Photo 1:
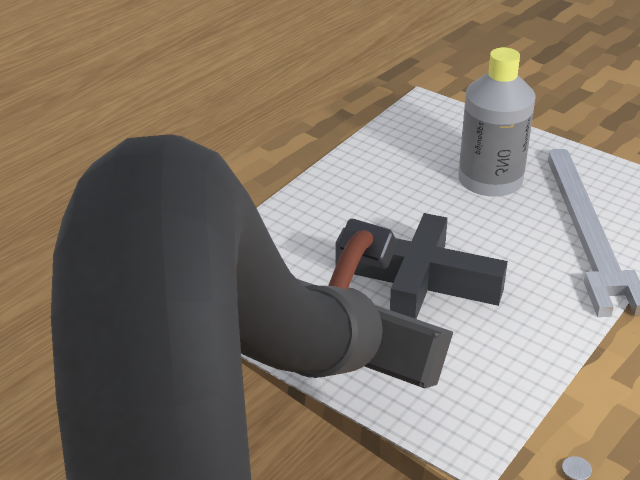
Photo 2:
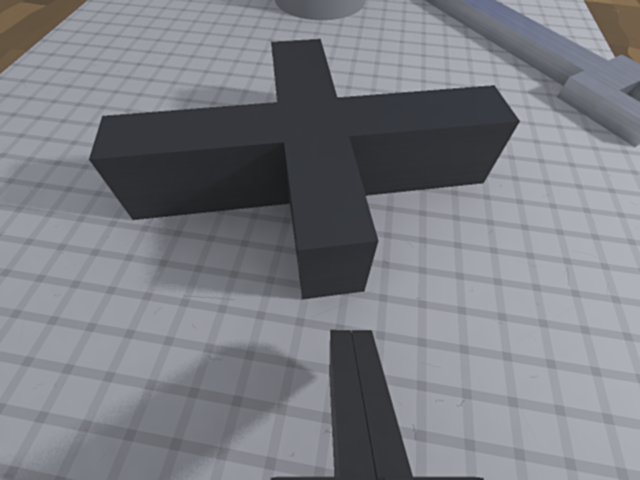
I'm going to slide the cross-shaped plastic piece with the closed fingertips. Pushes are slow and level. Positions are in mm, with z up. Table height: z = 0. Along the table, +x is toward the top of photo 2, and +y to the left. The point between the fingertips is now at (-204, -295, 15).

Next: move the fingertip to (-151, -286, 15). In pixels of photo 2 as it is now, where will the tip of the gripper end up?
(320, 207)

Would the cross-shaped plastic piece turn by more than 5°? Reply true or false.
false

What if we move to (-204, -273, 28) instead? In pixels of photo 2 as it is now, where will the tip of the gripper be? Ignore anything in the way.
(272, 333)

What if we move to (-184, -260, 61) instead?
(199, 189)

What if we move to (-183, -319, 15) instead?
(422, 286)
